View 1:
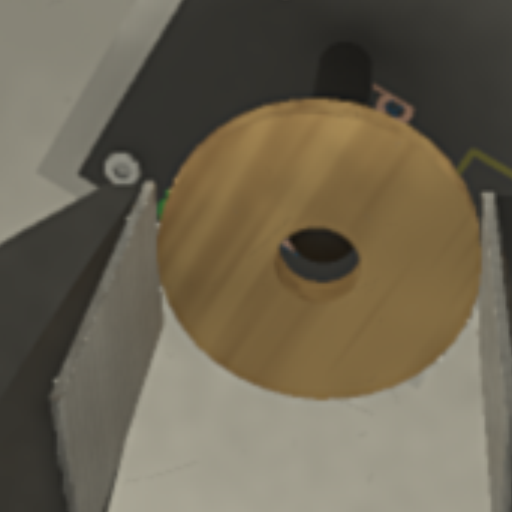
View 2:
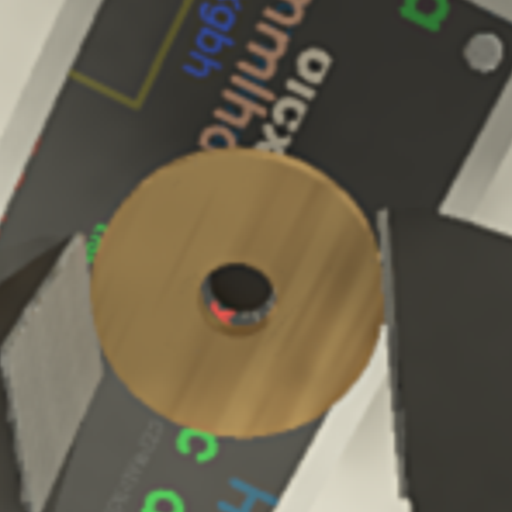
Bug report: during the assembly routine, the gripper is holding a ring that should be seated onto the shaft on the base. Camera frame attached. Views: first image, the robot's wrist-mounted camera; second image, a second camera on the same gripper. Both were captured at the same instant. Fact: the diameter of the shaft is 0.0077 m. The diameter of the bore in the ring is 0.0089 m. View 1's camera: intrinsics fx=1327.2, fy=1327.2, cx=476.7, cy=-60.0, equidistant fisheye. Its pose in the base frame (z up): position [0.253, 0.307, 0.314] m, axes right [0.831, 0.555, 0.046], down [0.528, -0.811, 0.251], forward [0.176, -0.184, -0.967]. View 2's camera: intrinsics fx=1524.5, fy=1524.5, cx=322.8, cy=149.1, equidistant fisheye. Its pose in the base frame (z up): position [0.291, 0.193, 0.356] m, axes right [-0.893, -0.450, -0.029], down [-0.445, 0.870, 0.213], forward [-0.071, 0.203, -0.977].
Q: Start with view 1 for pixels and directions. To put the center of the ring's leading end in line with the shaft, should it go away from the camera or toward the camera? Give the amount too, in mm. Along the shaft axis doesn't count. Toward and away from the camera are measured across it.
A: toward, 0.1 mm
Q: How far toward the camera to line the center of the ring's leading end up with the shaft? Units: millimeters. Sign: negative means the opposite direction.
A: 0.1
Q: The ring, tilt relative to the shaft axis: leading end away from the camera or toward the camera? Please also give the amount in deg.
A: 0 degrees
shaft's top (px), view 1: [322, 231]
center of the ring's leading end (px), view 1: [320, 246]
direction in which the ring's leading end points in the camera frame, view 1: [-0.04, -0.25, 0.97]
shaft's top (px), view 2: [241, 281]
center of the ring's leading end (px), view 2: [239, 288]
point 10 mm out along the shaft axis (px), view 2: [234, 308]
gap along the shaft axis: 3.1 mm
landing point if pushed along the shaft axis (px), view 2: [241, 280]
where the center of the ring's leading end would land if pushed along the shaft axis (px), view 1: [322, 232]
